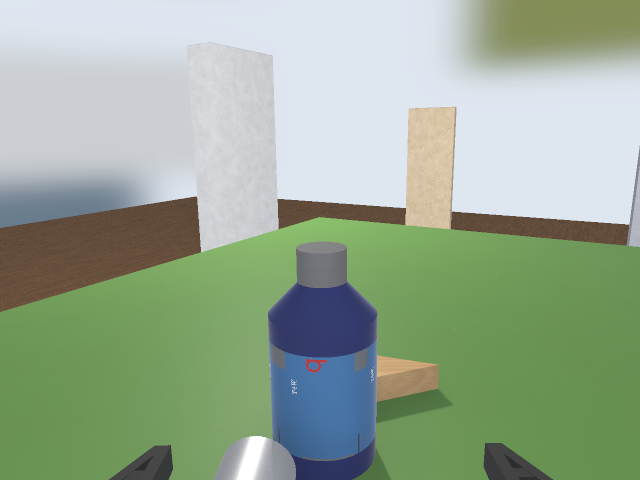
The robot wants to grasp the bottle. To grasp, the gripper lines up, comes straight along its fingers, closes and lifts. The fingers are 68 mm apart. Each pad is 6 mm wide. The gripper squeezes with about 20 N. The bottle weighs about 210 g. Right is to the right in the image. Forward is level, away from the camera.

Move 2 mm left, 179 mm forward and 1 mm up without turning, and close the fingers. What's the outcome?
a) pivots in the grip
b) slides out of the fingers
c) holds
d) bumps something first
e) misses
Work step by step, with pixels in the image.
Open fingertips: (261, 252) and (377, 250)
Their height above the table: 119 mm
Way in: clear.
The fingers overlap it by 31 mm from their tips.
Width at the pads: 27 mm
Once gripped, the pads press on it head-on.
Weight: about 210 g
Center of mass: (323, 370)
The pads can hold that.
Answer: c

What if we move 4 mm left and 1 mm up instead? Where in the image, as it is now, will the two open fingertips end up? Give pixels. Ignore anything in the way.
(151, 454) and (463, 452)

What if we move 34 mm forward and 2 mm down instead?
(208, 385) and (444, 383)

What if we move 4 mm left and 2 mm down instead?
(154, 467) and (464, 464)

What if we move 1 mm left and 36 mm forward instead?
(207, 375) and (440, 373)

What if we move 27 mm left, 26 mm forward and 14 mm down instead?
(108, 438) and (351, 436)
